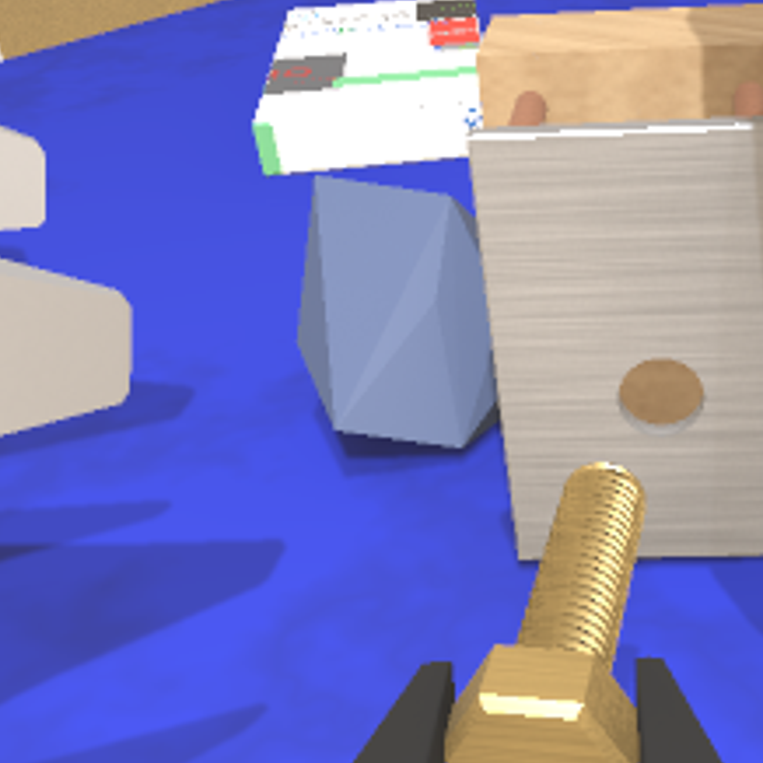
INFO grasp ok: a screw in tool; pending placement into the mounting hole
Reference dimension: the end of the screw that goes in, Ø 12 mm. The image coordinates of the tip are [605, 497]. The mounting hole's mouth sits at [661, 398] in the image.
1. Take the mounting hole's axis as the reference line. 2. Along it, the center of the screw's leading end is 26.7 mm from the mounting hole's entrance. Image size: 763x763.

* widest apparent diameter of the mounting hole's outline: 87 px
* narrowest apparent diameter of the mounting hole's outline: 78 px
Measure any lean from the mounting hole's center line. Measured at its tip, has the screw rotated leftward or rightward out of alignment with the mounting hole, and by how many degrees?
Rightward, 6°
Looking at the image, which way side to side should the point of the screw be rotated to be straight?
Left
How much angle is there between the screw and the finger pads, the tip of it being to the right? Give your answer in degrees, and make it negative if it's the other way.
9
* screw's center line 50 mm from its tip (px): [538, 754]
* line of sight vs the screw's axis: 34°
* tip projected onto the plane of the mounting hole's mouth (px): [612, 402]
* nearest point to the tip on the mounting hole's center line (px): [659, 493]
